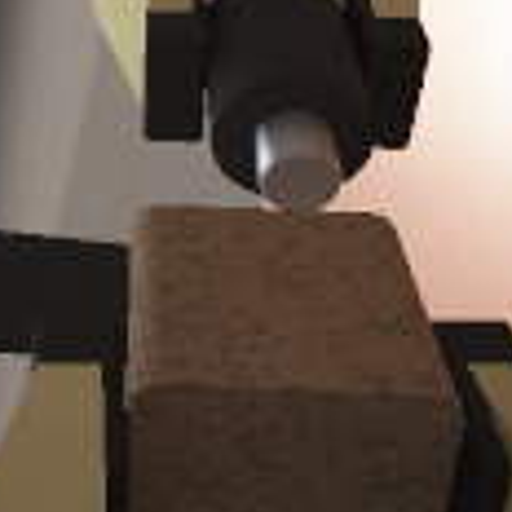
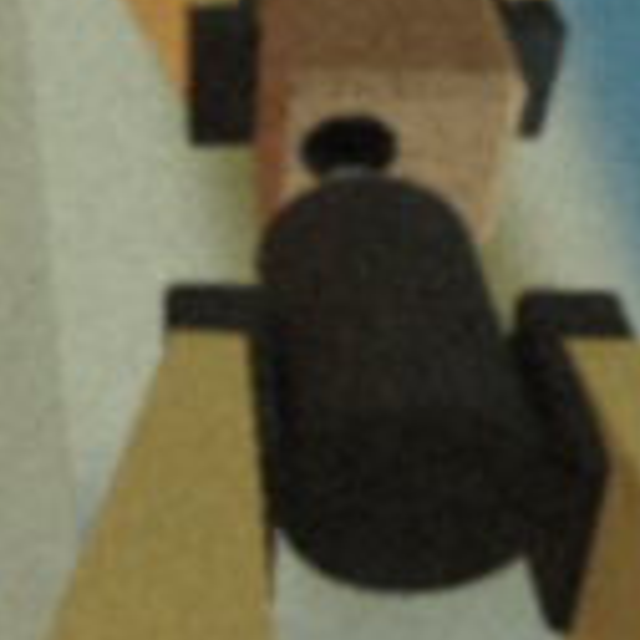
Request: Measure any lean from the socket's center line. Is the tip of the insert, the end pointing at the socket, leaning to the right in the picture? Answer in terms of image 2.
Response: No

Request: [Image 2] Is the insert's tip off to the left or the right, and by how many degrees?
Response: The left, 2°

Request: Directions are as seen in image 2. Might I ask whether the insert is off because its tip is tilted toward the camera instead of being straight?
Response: No

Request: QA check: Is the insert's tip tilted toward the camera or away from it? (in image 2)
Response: The tip is tilted 8° away from the camera.

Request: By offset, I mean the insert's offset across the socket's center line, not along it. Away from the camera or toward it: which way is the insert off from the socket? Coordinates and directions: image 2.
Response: toward

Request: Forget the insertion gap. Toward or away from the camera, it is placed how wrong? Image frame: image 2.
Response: Too much toward the camera

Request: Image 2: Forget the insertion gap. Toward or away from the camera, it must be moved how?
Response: Away from the camera
